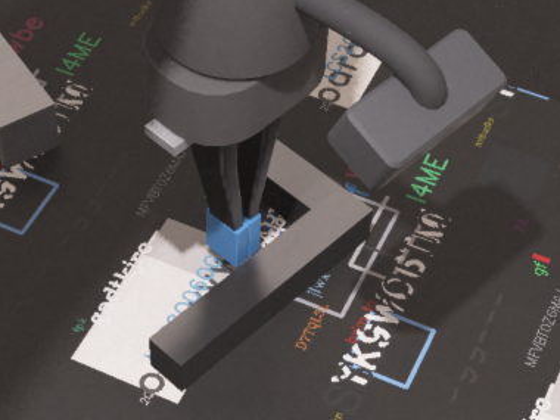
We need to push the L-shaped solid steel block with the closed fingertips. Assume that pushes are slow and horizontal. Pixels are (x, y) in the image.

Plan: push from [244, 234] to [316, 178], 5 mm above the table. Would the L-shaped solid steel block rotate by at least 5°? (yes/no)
yes
